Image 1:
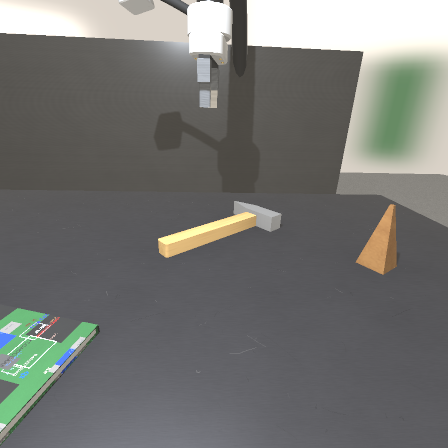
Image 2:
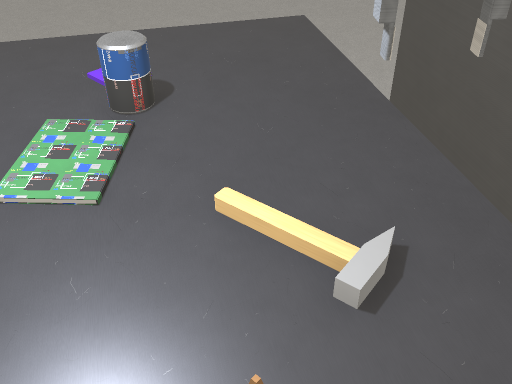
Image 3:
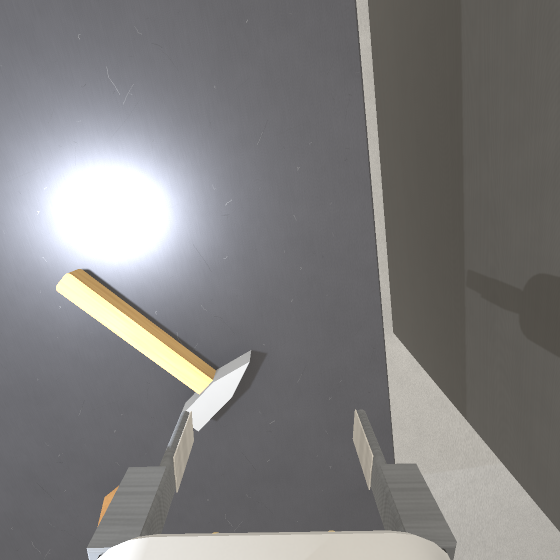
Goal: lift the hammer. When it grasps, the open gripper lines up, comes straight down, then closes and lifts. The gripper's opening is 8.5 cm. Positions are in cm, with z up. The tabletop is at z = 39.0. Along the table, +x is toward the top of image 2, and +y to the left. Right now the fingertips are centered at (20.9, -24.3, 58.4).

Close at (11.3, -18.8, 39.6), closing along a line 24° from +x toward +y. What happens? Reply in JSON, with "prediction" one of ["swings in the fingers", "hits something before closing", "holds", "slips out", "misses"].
{"prediction": "holds"}
